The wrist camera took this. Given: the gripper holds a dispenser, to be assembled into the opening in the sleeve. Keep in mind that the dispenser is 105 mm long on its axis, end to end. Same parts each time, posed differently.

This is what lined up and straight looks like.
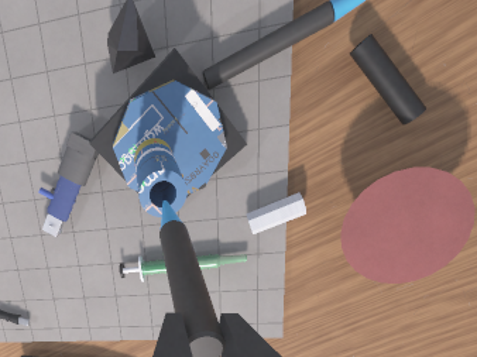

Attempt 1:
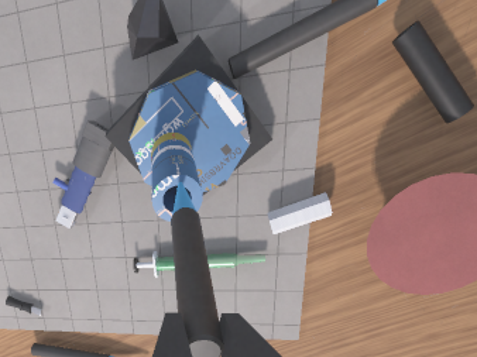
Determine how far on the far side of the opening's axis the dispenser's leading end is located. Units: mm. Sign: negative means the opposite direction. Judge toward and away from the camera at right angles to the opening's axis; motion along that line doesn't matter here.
-7
